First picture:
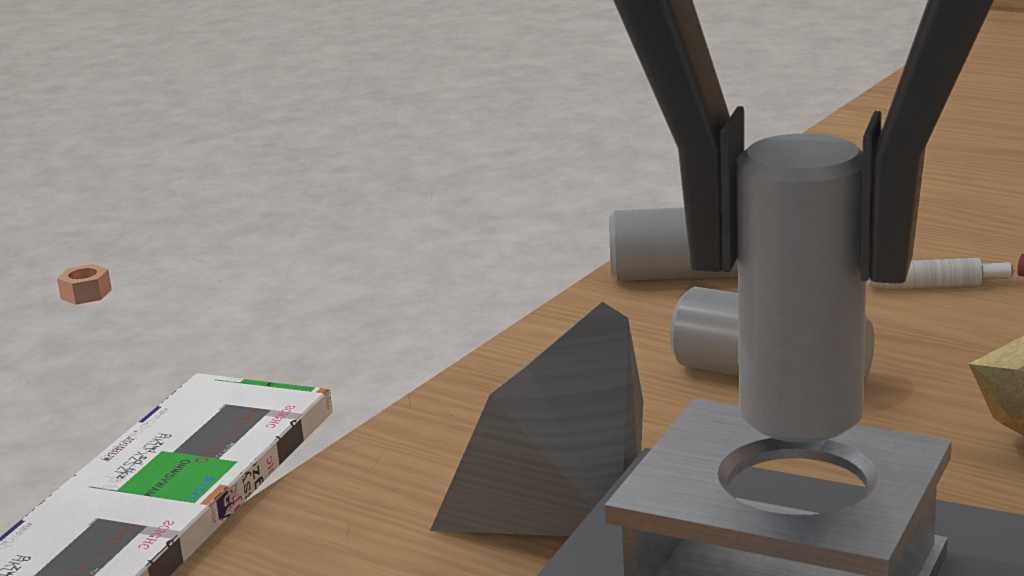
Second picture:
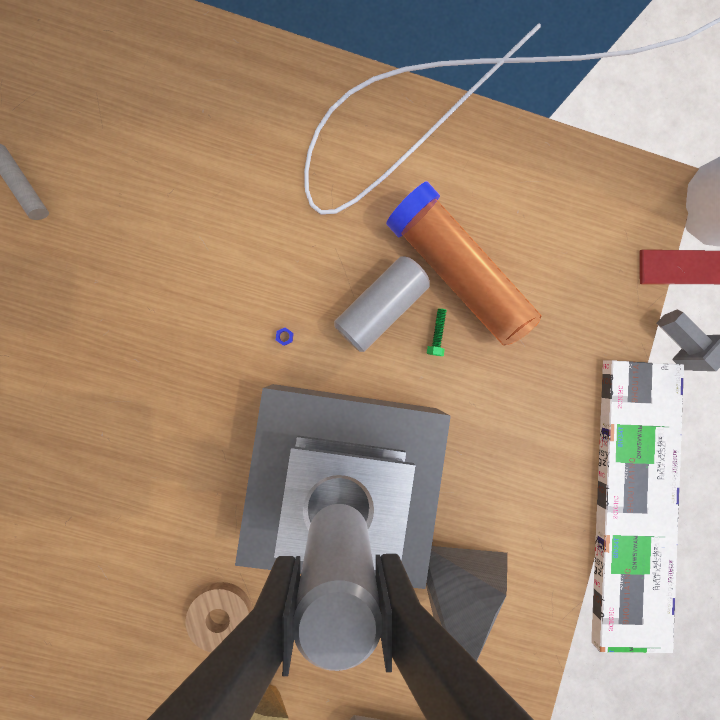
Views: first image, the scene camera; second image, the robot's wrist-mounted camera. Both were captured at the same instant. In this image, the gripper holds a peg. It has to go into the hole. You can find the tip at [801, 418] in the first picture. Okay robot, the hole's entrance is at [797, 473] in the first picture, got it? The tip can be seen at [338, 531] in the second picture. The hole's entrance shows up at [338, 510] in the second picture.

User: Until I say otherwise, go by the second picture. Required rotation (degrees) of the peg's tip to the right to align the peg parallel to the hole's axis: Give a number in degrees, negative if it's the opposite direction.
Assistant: 0
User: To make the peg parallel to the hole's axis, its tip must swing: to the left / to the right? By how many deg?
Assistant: 0°
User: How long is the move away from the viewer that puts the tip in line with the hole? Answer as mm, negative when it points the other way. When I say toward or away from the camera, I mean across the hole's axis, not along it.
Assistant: -4
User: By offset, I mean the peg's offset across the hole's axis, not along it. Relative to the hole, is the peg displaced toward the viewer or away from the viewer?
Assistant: Away from the viewer
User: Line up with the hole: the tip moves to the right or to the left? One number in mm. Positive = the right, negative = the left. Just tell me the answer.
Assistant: 0
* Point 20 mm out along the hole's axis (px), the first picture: [797, 386]
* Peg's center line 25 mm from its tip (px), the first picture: [801, 306]
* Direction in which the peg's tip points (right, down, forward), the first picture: [0.06, 0.92, 0.39]
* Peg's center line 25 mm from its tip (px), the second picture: [338, 563]
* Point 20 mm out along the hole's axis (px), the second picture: [338, 530]
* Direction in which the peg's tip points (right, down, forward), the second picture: [-0.05, 0.01, 1.00]
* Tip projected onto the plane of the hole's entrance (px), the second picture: [338, 520]
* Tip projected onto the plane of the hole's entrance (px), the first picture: [800, 463]
